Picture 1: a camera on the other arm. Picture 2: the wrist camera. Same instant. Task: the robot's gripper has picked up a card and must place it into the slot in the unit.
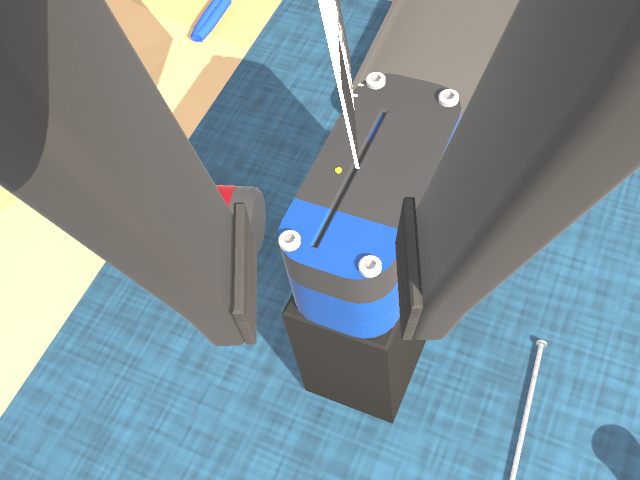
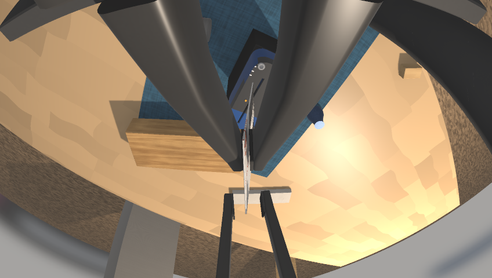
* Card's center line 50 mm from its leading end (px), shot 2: (249, 145)
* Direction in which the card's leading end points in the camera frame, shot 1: [0.20, 0.67, 0.71]
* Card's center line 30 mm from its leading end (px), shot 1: (332, 9)
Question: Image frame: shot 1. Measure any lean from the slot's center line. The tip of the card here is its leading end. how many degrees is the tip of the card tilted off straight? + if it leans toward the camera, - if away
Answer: +10°
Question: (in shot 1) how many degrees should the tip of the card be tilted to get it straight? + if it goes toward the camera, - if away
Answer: -10°
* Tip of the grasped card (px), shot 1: (352, 105)
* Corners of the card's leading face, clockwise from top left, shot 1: (346, 53), (349, 53), (359, 165), (355, 165)
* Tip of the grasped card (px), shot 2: (253, 112)
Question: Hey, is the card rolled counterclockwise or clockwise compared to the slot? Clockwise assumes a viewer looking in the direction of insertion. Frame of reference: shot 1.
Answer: Counterclockwise
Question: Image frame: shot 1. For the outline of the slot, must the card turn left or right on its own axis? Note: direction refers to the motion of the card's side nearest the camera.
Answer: Left
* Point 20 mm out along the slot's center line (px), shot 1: (345, 129)
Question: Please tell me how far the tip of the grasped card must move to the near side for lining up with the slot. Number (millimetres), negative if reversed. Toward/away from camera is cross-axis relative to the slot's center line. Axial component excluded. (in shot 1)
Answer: 4.9
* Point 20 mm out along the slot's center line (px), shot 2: (250, 114)
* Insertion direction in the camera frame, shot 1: [0.11, 0.55, 0.83]
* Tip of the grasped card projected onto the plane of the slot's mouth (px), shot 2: (252, 97)
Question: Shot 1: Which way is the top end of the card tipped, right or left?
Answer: It's tipped left.
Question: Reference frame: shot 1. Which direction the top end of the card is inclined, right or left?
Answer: It is inclined to the left.
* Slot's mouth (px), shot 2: (249, 102)
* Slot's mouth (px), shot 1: (351, 174)
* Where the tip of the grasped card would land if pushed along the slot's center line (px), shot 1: (358, 160)
